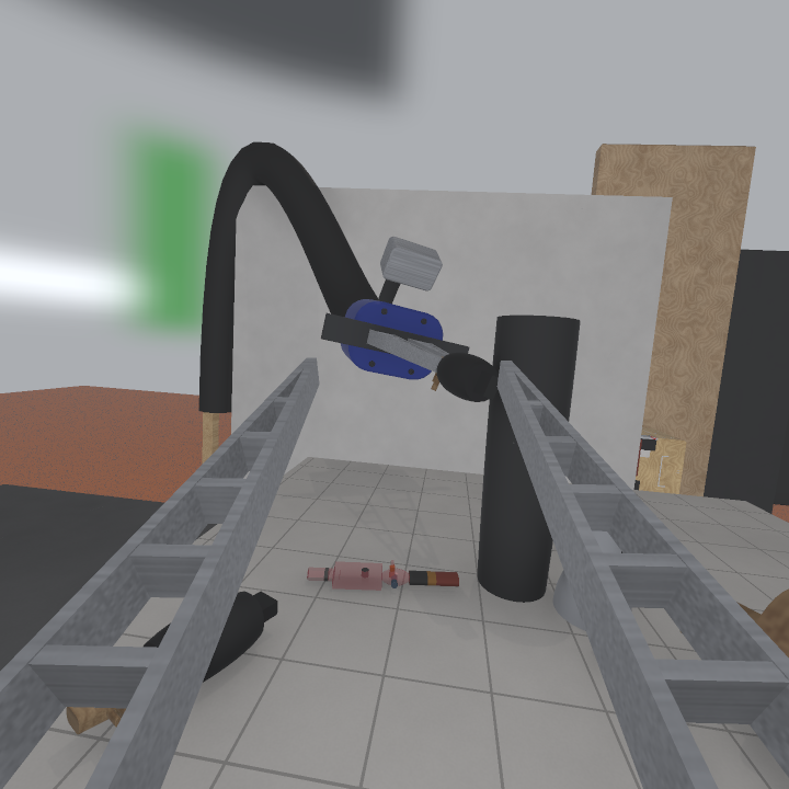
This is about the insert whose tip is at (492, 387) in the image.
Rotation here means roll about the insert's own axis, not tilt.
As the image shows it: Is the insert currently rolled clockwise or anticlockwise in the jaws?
Clockwise
